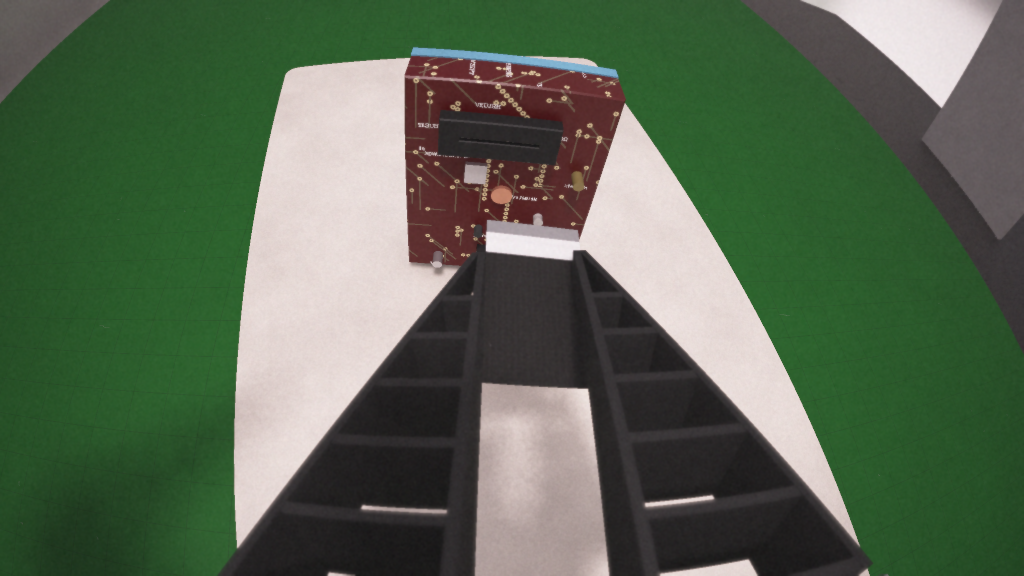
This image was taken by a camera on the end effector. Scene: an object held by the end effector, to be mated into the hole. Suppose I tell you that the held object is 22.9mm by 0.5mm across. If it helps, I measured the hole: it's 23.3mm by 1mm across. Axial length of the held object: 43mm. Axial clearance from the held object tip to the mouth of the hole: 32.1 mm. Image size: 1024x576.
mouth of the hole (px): [499, 143]
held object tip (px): [532, 225]
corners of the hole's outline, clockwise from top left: [459, 138], [539, 145], [538, 148], [459, 140]
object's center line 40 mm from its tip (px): [539, 373]
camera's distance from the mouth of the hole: 14.4 cm
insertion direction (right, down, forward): [0.00, -0.79, 0.61]
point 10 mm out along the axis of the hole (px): [499, 164]
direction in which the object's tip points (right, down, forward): [0.00, -0.81, 0.59]
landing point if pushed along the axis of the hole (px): [528, 148]

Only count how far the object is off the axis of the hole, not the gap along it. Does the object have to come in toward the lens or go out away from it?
in

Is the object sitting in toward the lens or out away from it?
out

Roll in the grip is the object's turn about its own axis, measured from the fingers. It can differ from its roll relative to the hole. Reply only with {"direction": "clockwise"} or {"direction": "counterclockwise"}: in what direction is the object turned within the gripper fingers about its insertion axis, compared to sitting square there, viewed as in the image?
{"direction": "clockwise"}

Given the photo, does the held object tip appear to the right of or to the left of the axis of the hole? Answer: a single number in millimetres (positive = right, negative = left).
8.5

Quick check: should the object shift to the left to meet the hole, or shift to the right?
It should shift to the left.

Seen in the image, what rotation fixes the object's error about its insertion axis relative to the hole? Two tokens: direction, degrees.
anticlockwise 2

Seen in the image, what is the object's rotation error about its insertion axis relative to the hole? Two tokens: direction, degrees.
clockwise 2
